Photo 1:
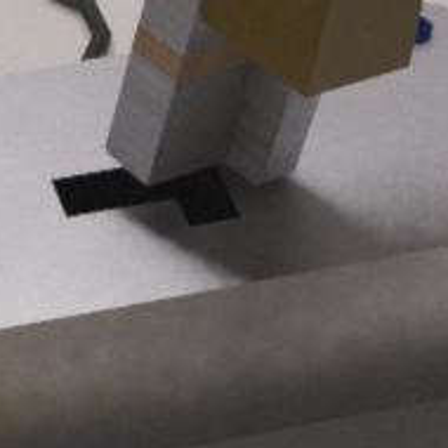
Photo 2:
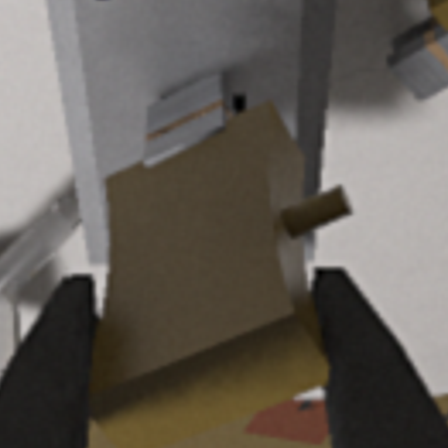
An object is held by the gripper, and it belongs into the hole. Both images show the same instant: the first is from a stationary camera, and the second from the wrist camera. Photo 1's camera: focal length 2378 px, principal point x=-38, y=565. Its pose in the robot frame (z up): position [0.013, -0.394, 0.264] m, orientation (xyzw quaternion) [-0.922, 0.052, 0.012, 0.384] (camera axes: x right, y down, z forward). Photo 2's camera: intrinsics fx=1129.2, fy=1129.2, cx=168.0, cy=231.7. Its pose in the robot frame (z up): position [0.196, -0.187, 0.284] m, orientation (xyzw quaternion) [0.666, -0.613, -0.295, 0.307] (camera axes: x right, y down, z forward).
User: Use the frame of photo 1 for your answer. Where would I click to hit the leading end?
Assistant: x=182, y=152
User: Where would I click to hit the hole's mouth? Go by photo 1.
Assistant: x=138, y=184
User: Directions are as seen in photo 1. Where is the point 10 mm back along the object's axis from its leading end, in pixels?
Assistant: x=208, y=63
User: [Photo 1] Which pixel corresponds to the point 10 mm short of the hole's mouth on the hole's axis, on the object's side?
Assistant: x=137, y=98
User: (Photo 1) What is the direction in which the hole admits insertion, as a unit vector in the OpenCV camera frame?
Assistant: [0.06, 0.71, 0.71]
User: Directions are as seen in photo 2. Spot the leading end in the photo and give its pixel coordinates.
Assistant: x=203, y=118
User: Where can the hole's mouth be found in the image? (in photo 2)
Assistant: x=204, y=125
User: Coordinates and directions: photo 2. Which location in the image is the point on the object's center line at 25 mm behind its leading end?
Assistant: x=204, y=190
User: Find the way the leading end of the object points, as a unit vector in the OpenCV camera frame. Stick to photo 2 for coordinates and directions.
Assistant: [0.02, -0.58, 0.81]
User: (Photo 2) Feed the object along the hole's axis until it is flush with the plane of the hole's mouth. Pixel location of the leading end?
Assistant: x=203, y=108
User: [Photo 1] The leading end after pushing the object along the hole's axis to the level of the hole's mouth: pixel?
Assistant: x=182, y=175
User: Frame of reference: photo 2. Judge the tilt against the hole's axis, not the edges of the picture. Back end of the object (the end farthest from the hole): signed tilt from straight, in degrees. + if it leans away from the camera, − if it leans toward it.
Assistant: -14.7°
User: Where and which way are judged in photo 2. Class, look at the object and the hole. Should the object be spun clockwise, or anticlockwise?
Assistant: clockwise
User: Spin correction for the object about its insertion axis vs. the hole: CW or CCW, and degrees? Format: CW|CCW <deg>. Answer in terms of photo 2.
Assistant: CW 27.1
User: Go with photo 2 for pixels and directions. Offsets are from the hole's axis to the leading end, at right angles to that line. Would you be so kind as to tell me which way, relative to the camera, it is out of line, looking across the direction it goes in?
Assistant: Toward the camera
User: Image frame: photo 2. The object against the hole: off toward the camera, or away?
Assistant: toward the camera
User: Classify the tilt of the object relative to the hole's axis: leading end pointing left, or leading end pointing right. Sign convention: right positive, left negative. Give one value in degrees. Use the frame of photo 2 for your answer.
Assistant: -0.2
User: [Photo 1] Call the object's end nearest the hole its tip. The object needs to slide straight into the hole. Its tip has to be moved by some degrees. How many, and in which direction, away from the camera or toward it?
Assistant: 3.5 degrees, away from the camera.
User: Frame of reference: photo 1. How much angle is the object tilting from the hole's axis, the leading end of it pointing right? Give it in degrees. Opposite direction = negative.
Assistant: -14.2
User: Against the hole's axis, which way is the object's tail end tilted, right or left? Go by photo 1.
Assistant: right
